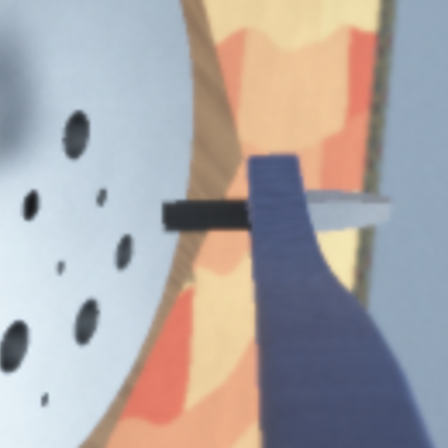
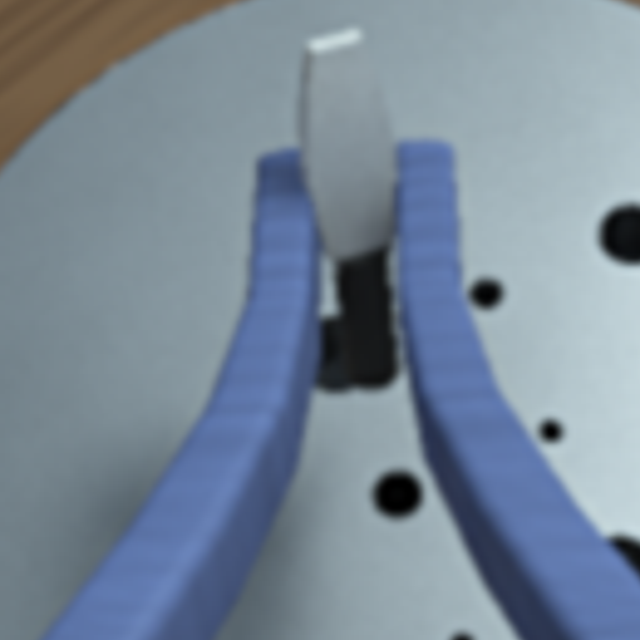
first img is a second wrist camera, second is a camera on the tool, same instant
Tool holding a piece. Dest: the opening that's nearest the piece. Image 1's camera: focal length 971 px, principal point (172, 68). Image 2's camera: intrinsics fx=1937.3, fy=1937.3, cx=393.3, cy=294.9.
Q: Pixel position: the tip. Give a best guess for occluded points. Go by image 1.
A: (163, 217)
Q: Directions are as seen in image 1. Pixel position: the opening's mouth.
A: (31, 205)
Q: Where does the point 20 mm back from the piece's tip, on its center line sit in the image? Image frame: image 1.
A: (303, 212)
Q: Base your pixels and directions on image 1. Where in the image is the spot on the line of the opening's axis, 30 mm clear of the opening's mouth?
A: (213, 242)
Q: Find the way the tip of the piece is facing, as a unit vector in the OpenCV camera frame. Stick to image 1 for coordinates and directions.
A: [-1.00, 0.05, 0.05]
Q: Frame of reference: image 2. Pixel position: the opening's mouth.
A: (397, 494)
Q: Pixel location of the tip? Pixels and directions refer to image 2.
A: (373, 373)
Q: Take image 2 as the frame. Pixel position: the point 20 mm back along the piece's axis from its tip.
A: (350, 177)
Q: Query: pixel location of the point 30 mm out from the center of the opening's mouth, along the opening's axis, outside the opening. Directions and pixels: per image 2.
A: (364, 369)
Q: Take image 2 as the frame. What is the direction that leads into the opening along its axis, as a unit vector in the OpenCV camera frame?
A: [0.09, 0.41, 0.91]
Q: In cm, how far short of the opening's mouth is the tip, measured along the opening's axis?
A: 2.06 cm
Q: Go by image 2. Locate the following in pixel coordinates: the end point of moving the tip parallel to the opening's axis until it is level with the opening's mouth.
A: (395, 458)
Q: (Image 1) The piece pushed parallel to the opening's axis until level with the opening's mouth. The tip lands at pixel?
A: (43, 194)
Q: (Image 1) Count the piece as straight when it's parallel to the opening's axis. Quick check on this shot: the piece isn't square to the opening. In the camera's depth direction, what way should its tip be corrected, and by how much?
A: Away from the camera, 21°
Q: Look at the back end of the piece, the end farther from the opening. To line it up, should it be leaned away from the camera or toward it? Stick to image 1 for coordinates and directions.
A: Toward it
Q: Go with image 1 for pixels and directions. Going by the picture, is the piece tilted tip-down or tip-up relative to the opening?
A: tip-down
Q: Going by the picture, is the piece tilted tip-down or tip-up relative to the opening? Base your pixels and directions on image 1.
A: tip-down
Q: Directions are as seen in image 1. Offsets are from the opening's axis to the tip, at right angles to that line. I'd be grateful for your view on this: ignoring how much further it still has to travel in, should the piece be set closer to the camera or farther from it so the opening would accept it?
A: closer
